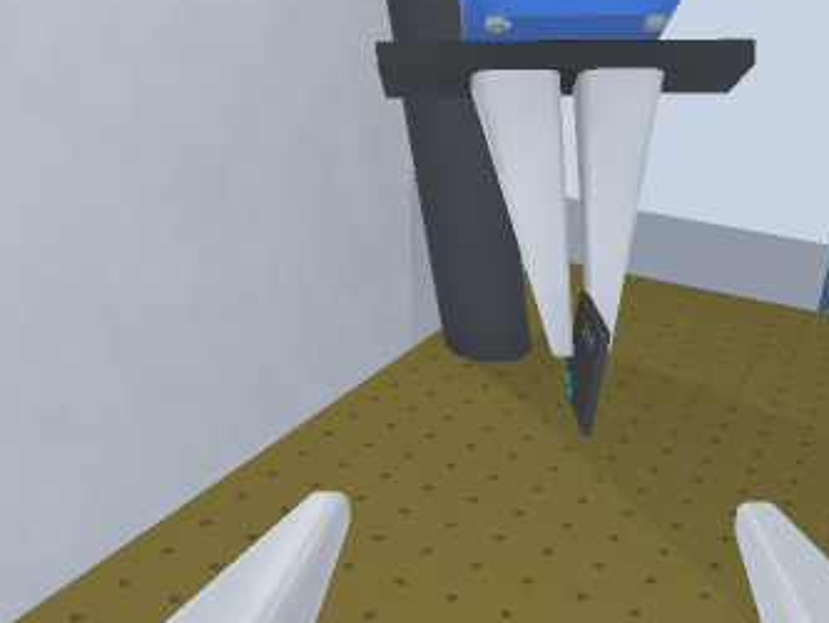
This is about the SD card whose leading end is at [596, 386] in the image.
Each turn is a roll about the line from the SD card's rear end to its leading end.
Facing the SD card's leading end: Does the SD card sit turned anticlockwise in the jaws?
No
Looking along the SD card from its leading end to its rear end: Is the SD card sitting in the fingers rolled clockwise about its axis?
Yes
